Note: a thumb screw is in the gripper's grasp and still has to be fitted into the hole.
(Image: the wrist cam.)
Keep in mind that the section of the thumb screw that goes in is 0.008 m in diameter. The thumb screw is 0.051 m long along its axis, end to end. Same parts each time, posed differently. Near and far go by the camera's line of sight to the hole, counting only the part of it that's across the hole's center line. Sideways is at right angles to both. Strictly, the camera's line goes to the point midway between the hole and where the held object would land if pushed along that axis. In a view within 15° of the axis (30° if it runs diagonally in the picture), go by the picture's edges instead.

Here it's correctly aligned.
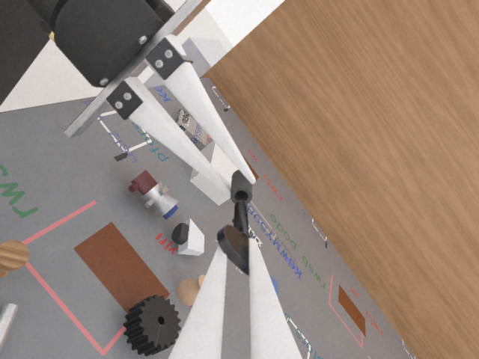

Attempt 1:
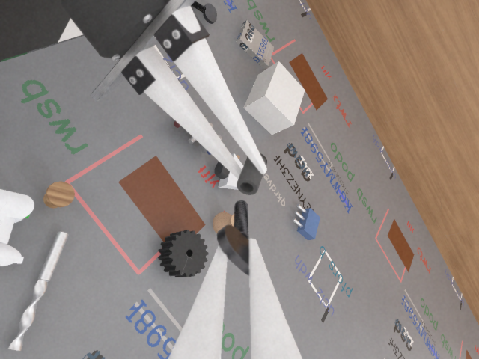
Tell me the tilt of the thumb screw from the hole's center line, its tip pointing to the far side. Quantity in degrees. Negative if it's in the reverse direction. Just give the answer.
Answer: 22
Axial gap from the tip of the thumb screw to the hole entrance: 13 mm

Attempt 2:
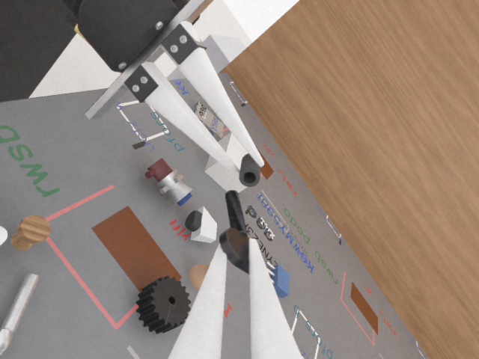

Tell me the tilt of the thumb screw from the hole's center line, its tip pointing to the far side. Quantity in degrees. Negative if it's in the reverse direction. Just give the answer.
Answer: -11
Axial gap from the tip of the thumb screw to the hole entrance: 25 mm

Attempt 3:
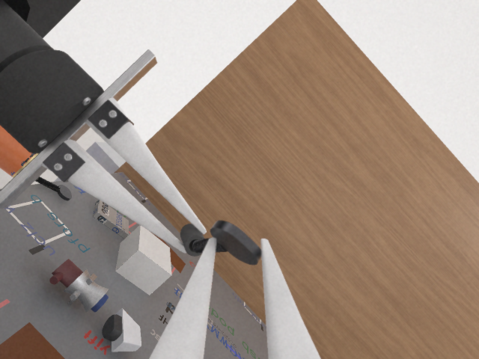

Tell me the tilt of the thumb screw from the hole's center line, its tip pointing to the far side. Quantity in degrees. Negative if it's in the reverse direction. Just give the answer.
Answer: 12
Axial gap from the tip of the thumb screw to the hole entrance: 10 mm

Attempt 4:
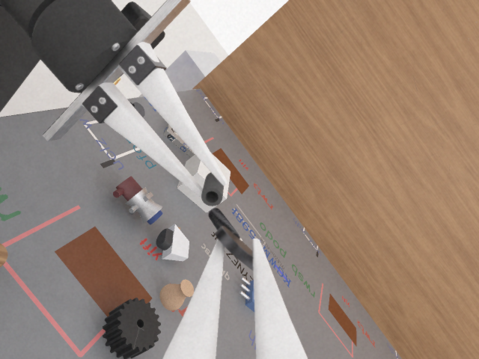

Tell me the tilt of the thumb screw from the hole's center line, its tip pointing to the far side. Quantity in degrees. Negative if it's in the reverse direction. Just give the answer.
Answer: 8
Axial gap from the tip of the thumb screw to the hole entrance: 20 mm

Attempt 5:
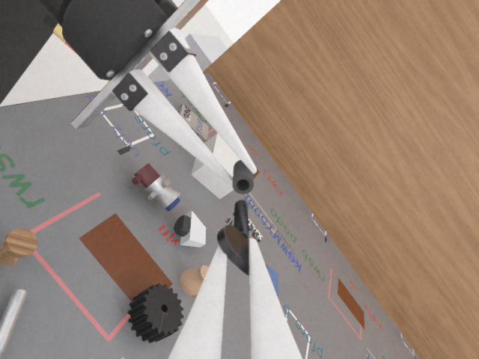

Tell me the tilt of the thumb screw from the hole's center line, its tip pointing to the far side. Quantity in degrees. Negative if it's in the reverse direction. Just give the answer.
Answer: 0
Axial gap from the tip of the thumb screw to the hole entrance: 21 mm

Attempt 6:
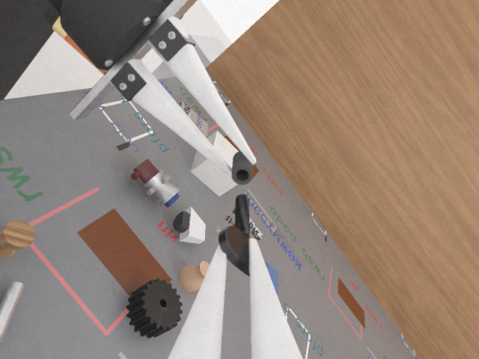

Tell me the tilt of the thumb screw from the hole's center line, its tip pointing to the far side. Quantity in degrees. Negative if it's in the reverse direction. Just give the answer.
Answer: -7
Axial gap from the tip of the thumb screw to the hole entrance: 22 mm

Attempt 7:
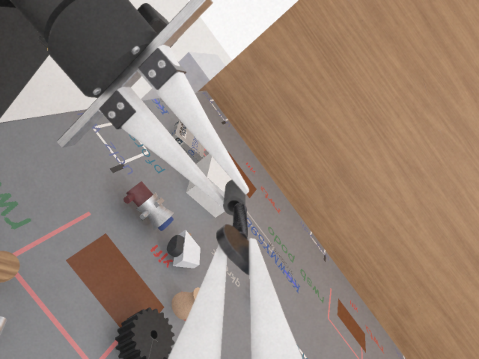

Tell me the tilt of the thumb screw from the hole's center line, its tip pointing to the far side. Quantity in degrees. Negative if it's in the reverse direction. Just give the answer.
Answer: 1
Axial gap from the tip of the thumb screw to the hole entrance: 7 mm
